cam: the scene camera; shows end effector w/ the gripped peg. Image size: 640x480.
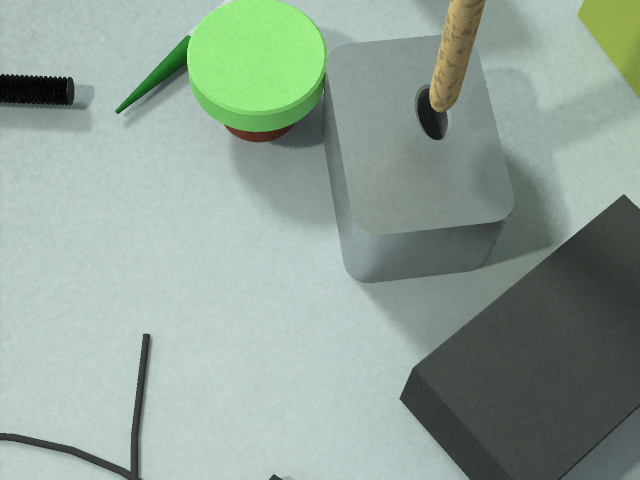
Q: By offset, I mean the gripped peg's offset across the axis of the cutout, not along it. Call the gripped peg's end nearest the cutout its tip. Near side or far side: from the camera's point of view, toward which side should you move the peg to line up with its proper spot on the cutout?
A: Far side
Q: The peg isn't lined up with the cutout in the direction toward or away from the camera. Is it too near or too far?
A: Too near
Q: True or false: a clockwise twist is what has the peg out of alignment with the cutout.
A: True
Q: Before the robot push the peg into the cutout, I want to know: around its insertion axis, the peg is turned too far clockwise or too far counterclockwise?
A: Too far clockwise
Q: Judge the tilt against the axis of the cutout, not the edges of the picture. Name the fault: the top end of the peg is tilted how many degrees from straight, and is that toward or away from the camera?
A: 3.3 degrees away from the camera
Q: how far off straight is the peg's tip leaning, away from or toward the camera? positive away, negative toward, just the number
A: -3.3°
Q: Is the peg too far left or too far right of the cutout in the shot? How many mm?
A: Right, 1.6 mm
